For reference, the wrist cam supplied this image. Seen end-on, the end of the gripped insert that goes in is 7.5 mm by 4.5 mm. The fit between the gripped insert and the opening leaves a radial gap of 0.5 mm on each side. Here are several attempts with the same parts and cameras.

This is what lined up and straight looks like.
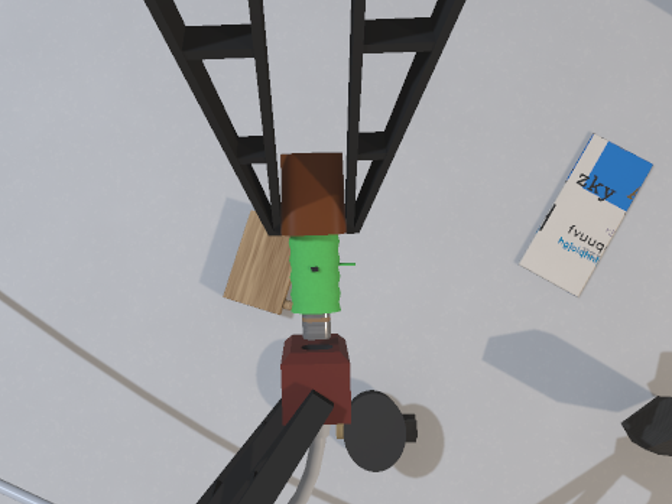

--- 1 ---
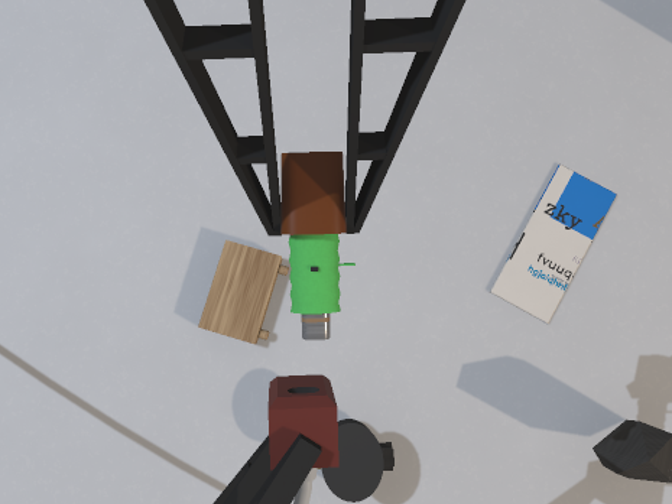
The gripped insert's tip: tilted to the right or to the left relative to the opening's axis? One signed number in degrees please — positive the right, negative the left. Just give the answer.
-0.4
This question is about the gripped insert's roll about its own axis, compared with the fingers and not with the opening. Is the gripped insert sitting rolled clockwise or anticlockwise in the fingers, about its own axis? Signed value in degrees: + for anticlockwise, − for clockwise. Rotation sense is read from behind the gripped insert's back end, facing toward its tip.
0.0
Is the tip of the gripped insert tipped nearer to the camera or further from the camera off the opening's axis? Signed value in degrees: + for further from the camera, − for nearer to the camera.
0.0
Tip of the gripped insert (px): [316, 338]
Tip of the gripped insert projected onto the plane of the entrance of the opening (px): [317, 389]
